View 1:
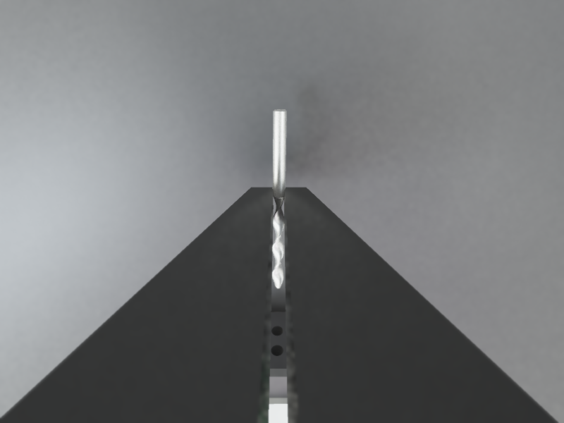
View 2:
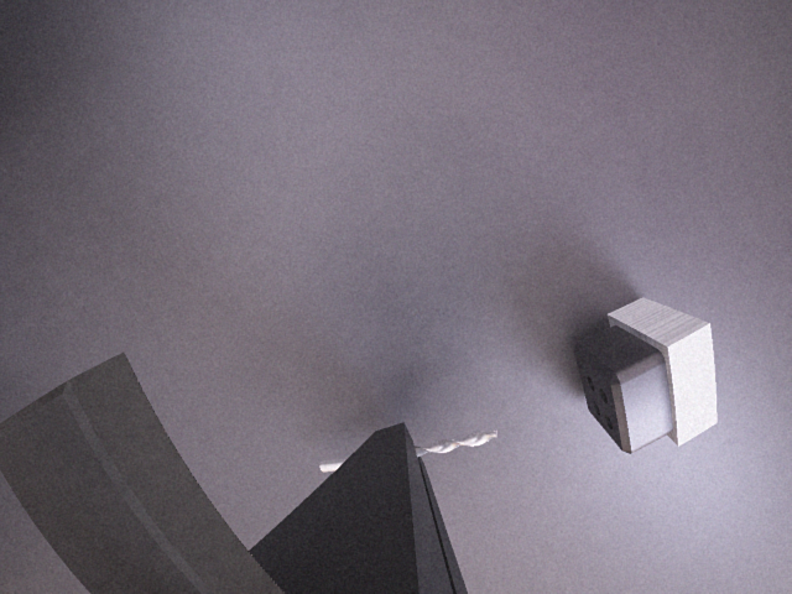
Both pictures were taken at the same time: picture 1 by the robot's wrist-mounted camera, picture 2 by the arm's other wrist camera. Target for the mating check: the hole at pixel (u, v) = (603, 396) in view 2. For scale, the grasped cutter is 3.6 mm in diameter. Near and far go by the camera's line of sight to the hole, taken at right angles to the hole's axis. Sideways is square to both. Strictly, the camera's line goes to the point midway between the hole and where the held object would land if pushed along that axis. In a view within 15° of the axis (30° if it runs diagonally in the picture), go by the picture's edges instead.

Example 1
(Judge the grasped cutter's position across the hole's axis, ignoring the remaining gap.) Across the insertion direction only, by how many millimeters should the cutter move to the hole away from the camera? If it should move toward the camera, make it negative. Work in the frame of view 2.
-3 mm
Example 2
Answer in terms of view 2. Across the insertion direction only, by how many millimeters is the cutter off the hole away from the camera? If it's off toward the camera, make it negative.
+3 mm
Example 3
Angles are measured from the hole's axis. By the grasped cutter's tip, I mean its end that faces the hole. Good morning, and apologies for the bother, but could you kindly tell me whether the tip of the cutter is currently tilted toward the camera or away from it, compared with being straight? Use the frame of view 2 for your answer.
Toward
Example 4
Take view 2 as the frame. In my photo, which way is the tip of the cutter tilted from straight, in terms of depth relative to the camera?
Toward the camera
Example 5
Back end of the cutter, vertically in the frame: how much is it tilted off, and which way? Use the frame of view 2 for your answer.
7.1°, up
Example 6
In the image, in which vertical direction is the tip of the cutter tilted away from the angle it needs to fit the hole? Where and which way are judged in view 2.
Down
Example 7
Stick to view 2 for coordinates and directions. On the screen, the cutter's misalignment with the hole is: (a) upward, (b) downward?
(a) upward
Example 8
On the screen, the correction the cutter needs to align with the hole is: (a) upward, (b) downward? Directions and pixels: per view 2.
(b) downward
